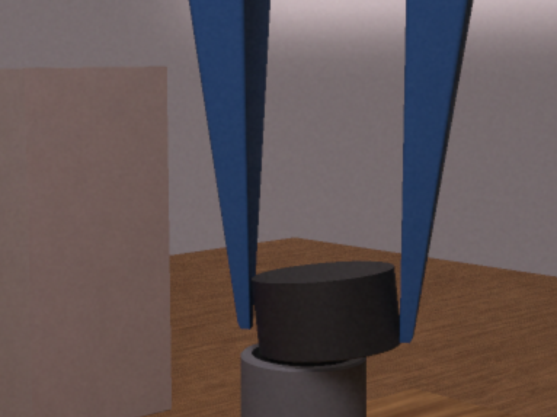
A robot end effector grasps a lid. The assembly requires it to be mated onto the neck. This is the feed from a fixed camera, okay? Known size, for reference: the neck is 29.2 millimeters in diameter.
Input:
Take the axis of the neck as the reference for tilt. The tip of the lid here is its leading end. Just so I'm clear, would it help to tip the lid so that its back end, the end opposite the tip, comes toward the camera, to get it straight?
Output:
Yes
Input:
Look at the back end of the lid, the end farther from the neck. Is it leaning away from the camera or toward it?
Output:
Away
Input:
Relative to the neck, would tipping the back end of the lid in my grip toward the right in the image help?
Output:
Yes
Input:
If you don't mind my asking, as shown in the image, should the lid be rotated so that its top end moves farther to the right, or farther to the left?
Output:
Its top end should move 5.7° farther to the right.
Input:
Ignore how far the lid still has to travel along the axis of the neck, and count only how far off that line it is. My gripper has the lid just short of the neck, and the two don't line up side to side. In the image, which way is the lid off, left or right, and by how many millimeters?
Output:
Right, 6.3 mm
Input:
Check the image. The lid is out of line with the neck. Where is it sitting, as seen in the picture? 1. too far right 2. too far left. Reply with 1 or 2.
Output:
1
